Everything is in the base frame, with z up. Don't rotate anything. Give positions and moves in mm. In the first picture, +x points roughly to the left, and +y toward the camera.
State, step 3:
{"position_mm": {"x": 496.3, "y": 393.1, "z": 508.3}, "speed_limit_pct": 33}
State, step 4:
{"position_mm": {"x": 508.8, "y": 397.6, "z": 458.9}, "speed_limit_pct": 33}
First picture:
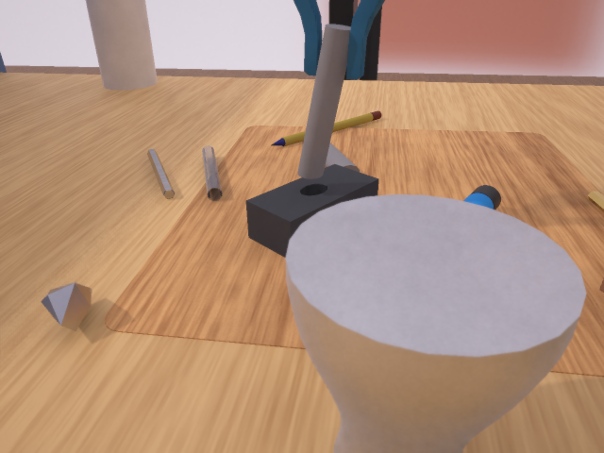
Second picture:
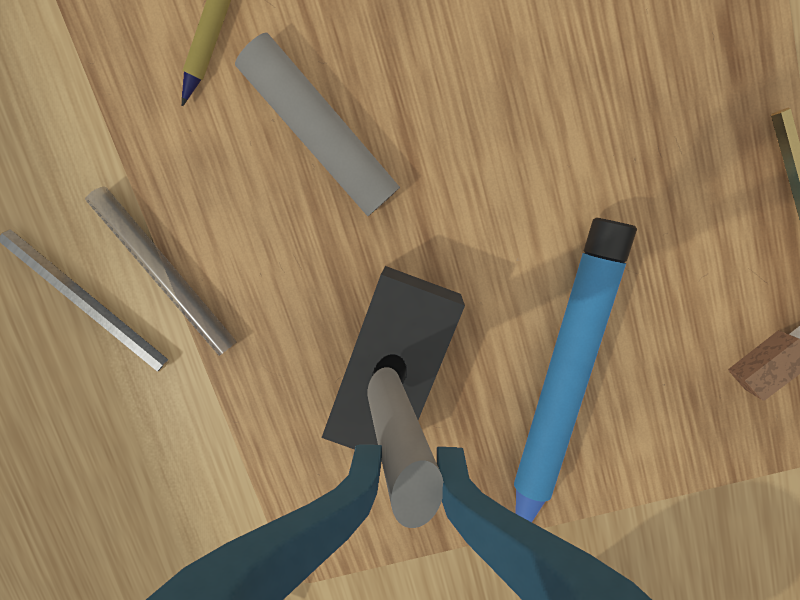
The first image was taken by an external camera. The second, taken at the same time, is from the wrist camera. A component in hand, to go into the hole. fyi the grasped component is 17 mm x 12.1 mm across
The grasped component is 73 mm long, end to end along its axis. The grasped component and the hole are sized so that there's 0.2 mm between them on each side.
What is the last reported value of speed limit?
33%
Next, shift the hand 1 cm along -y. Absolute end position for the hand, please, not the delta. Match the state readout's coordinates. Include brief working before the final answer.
Now at {"x": 508.8, "y": 397.6, "z": 458.9}
Move by {"x": 0.0, "y": -10.0, "z": 0.0}
x: 508.8 + 0.0 = 508.8
y: 397.6 - 10.0 = 387.6
z: 458.9 + 0.0 = 458.9
Answer: {"x": 508.8, "y": 387.6, "z": 458.9}
